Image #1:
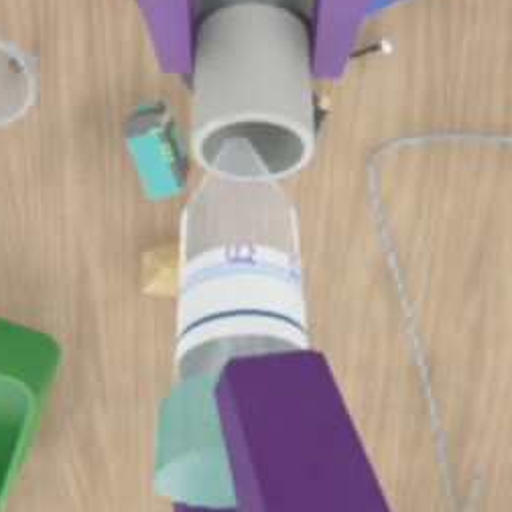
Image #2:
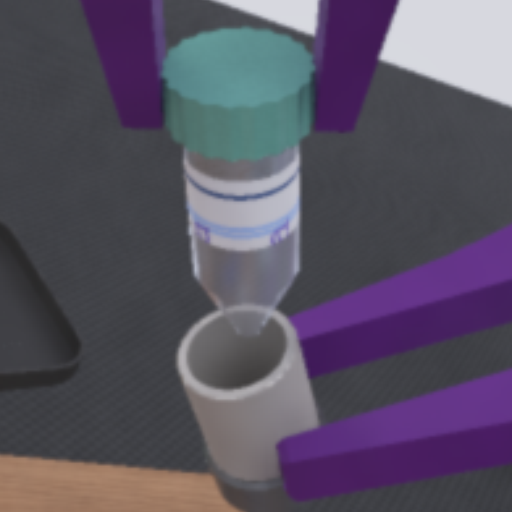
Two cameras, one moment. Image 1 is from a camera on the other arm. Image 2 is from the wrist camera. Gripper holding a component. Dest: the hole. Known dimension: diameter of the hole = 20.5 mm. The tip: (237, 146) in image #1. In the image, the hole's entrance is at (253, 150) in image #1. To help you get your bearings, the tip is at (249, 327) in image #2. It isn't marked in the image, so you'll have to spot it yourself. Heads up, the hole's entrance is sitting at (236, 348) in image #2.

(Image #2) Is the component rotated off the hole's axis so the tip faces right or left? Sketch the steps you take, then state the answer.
Tip at (249, 327)
50 mm back along its center line: (240, 123)
If it were straight, that would be at (188, 130)
The difference has a component of 51.5 px right
At about 6.0 px/mm, that's 51.5 / 6.0 = 8.6 mm
Its back end leans asin(8.6 / 50) = 10° that way, so its tip points left
So: left

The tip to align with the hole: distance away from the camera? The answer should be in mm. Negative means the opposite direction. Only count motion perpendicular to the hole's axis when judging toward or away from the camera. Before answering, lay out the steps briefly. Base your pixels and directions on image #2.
Image #2: tip at (249, 327), hole at (236, 348)
Image #1: tip at (237, 146), hole at (253, 150)
Let g be the gap along the axis, d the offset away from image #2's camera, and s the offset to the right in image #2
s ≈ 3.6 mm
In image #2 it looks 3.1 mm out along the axis: 0.68 g + 0.74 d - 0.01 s = 3.1
In image #1 it looks -3.0 mm across the axis (right is positive): -1.0 d + 0.03 s = -3.0
Solving: g = 1.2 mm, d = 3.1 mm
So: -3.1

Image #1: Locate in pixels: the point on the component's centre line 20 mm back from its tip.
(239, 230)

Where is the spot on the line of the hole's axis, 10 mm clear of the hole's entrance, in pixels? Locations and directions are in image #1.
(253, 194)

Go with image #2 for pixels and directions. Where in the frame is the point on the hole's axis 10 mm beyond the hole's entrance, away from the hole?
(225, 315)

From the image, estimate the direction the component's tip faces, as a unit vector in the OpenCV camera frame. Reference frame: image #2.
[-0.01, 0.78, 0.63]

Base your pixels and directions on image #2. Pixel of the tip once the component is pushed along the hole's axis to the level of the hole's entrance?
(250, 332)

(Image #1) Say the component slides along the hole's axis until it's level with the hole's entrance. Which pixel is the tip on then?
(237, 140)

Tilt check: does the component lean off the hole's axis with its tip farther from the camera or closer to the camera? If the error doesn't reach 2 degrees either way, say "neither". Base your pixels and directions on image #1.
farther
